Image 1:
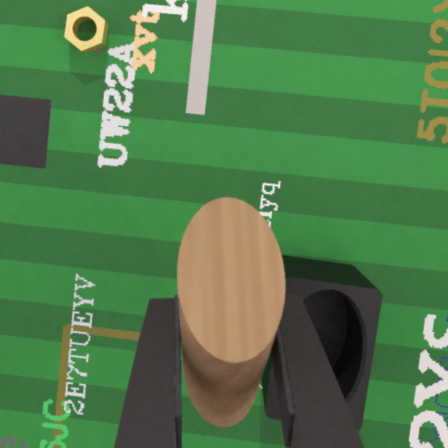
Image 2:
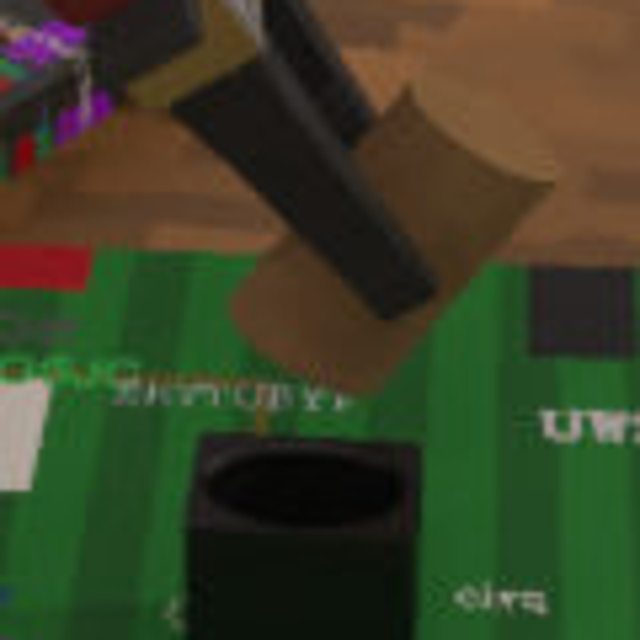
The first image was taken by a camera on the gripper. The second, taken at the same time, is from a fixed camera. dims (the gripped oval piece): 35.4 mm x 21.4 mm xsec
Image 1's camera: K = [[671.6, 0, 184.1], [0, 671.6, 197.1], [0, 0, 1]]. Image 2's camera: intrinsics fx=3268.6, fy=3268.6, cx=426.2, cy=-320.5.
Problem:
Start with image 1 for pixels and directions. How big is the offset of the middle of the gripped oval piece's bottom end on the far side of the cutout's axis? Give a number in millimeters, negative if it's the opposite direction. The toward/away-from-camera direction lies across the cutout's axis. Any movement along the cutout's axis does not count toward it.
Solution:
-6.5
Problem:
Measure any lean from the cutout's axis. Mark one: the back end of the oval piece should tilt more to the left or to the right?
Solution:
left
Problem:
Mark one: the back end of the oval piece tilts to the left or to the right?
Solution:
right
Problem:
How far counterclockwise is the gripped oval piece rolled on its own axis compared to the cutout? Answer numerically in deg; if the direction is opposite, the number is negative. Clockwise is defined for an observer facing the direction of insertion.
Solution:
10
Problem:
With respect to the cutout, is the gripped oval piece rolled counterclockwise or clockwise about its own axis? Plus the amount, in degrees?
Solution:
counterclockwise, 10°
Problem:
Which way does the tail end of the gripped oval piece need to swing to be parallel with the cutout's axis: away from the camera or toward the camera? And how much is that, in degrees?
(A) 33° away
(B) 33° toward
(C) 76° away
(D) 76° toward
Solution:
A
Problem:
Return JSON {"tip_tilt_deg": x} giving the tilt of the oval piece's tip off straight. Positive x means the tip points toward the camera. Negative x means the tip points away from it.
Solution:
{"tip_tilt_deg": -33}
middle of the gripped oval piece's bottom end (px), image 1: (221, 360)
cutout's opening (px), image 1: (323, 354)
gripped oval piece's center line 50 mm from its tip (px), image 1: (228, 292)
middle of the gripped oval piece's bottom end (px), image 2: (303, 344)
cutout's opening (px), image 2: (304, 484)
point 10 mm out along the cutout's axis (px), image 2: (305, 440)
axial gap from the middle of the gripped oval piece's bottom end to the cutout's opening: 10.0 mm
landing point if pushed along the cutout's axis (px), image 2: (302, 387)
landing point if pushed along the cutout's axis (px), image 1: (221, 349)
